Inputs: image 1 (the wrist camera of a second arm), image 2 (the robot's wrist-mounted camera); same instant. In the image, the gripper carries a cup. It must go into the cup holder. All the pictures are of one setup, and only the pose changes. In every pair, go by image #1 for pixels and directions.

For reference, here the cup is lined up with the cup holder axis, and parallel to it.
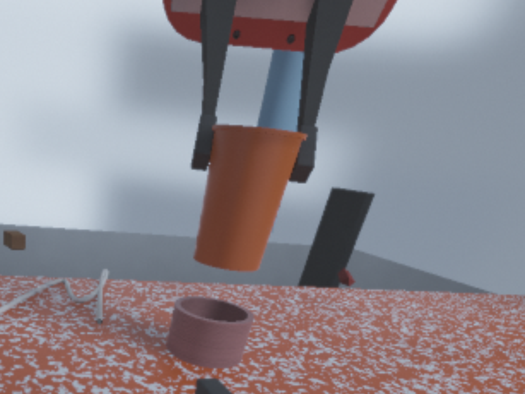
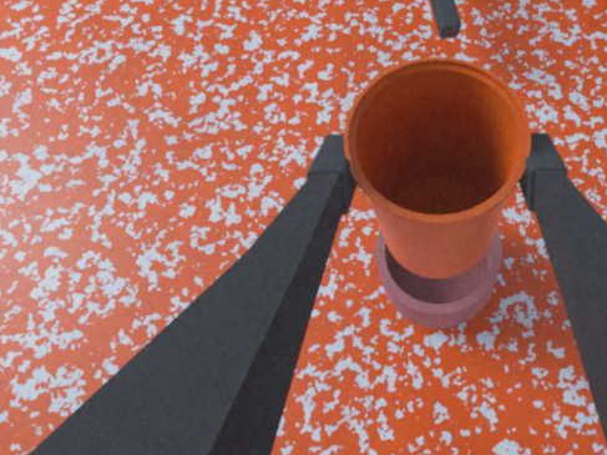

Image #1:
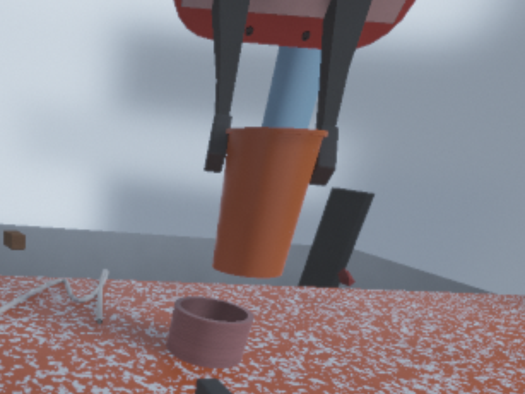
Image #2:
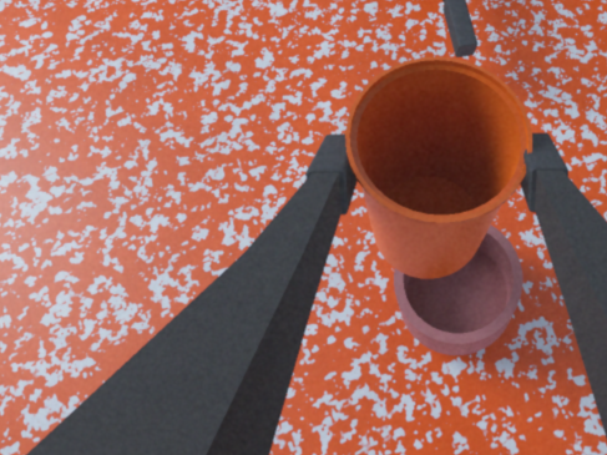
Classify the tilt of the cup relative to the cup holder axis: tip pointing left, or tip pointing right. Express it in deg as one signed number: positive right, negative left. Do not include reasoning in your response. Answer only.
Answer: 3.7
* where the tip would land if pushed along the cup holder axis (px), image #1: [233, 317]
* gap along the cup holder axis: 28 mm
